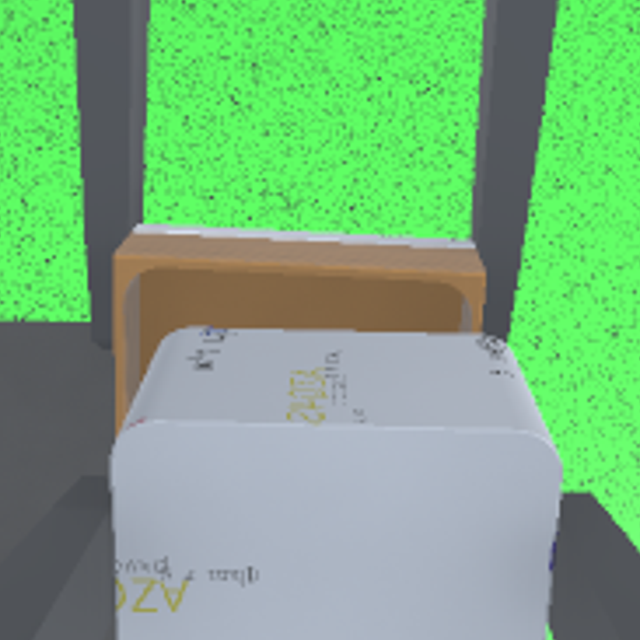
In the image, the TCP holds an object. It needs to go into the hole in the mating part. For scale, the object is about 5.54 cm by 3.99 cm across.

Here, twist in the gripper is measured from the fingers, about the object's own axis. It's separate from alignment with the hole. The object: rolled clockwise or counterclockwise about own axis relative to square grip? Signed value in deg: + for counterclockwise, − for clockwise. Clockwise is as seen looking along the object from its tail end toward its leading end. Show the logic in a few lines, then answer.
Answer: Across its leading end, its midline runs from (156, 447) to (510, 456)
Square in the fingers, that would run from (156, 447) to (510, 456)
So it's rolled about 0°
Answer: 0
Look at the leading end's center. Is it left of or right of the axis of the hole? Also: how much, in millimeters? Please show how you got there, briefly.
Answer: Leading end at (333, 452), hole at (293, 394)
Gap along the axis ≈ 12.2 mm
Pushed straight in, it lands at (334, 424)
Its miss has a component of 42.7 px right
Scale that way ≈ 6.04 px/mm
Offset = 42.7 / 6.04 = 7.1 mm
Answer: 7.1 mm right
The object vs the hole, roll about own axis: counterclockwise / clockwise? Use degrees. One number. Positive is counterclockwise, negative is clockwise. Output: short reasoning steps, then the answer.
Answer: Across its leading end, its midline runs from (156, 447) to (510, 456)
Matched to the hole, that would run from (156, 444) to (509, 460)
So it's rolled about 1° counterclockwise
Answer: +1
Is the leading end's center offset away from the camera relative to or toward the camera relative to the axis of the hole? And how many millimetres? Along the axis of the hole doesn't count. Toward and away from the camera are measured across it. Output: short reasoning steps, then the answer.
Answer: Leading end at (333, 452), hole at (293, 394)
Gap along the axis ≈ 12.2 mm
Pushed straight in, it lands at (334, 424)
Its miss has a component of 25.8 px away from the camera
Scale that way ≈ 5.65 px/mm
Offset = 25.8 / 5.65 = 4.6 mm
Answer: 4.6 mm away
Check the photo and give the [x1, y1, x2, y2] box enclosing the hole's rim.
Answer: [122, 265, 475, 515]
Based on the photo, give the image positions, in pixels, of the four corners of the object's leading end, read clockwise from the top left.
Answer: (153, 325), (520, 334), (500, 570), (159, 561)
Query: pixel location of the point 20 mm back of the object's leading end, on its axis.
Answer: (333, 507)
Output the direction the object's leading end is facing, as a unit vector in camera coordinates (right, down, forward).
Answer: [0.02, -0.35, 0.94]
